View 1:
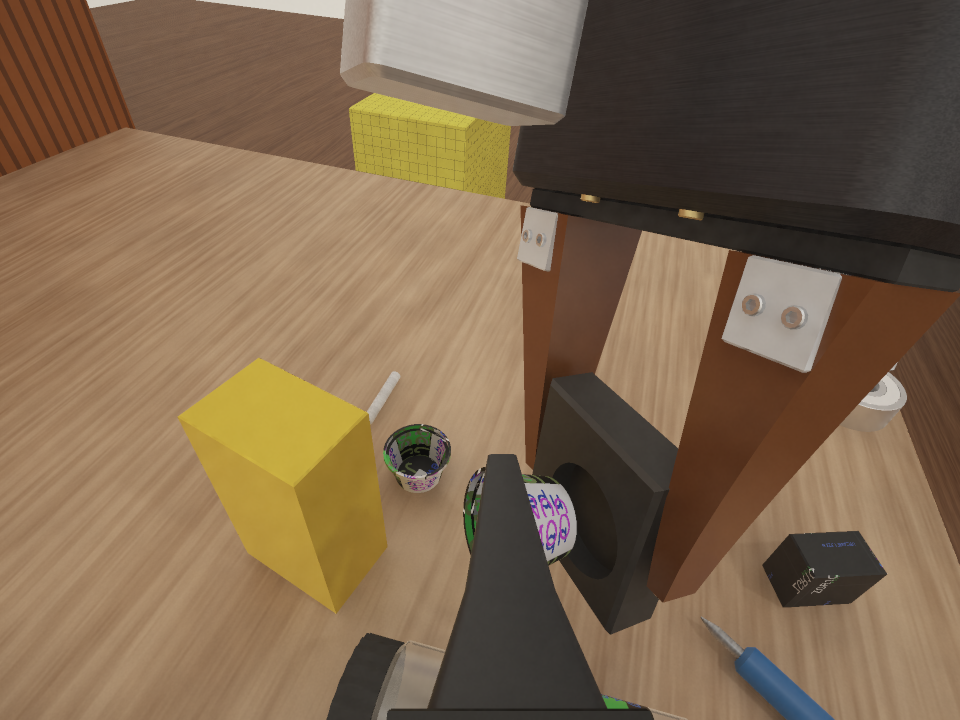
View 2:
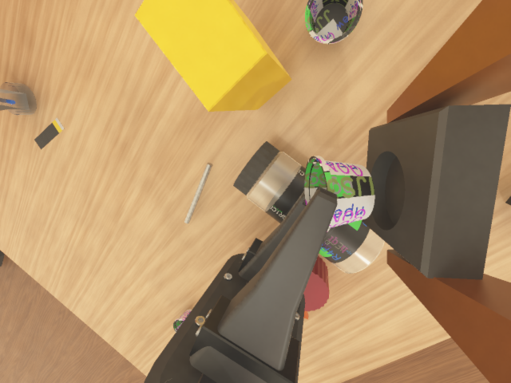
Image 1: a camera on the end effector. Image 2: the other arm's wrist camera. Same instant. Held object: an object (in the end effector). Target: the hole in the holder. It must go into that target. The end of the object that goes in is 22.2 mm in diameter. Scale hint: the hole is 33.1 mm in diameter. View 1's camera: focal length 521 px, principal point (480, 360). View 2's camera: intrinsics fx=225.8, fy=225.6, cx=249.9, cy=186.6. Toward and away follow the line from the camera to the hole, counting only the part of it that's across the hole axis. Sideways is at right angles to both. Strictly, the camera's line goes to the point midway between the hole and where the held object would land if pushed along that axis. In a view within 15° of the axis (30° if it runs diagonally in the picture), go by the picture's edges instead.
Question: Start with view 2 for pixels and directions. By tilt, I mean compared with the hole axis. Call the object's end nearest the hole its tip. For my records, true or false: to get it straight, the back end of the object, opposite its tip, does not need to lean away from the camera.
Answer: False

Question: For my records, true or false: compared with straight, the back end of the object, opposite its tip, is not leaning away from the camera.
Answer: True

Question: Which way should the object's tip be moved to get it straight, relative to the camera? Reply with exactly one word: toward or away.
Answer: toward

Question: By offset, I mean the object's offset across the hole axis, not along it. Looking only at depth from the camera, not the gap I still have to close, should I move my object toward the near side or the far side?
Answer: Toward the far side.

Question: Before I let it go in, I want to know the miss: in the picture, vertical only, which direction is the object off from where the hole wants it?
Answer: Down

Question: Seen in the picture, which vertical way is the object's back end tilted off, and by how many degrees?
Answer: Down, 4.8°
